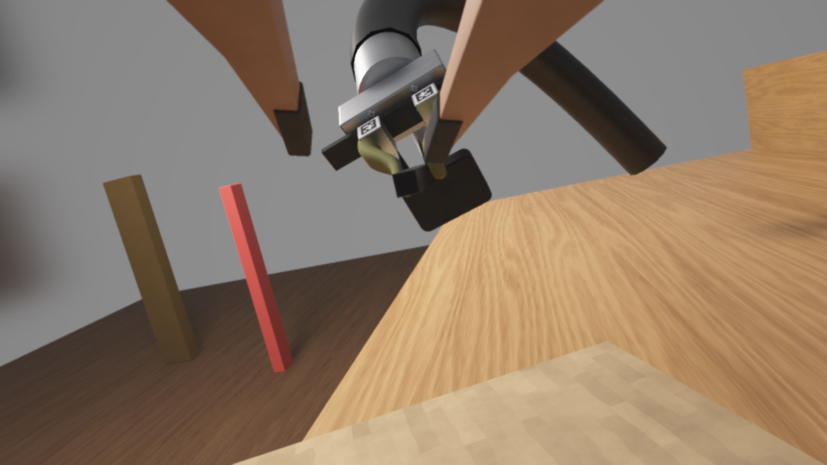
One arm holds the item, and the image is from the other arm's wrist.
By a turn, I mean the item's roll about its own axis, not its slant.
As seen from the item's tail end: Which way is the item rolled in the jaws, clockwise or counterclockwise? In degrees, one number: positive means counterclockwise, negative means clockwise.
16
